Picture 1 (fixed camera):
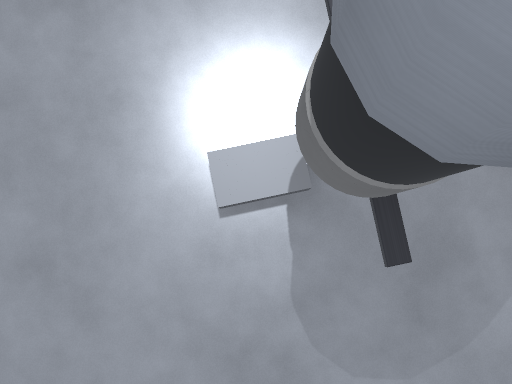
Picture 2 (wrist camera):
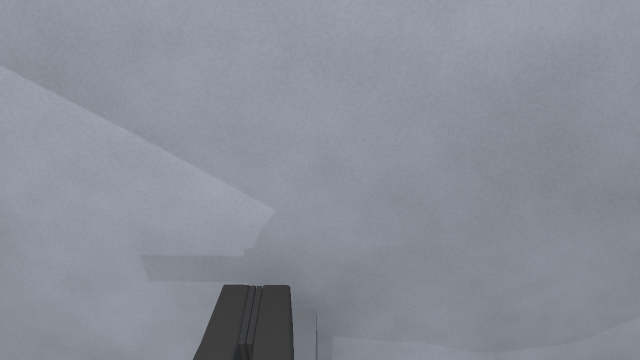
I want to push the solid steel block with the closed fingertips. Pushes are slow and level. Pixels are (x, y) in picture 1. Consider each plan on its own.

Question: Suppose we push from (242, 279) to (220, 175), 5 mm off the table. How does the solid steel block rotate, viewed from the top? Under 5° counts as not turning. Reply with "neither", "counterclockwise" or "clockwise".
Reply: clockwise

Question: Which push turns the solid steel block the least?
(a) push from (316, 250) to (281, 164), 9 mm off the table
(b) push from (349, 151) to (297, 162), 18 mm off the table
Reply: (b)

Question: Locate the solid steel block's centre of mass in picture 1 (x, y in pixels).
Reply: (259, 171)

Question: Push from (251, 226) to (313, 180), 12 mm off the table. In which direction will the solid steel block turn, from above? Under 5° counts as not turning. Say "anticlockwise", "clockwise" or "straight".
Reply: anticlockwise
